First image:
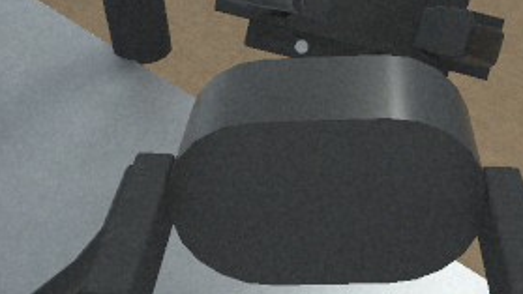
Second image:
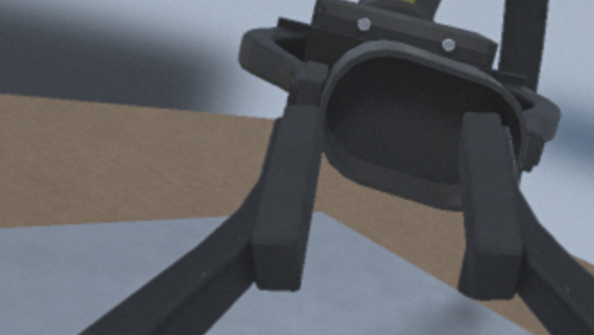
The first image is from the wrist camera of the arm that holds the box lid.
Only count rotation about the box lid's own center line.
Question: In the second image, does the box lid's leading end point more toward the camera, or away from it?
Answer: toward

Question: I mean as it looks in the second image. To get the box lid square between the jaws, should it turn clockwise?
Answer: no

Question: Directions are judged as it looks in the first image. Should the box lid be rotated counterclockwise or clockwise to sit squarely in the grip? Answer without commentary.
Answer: clockwise
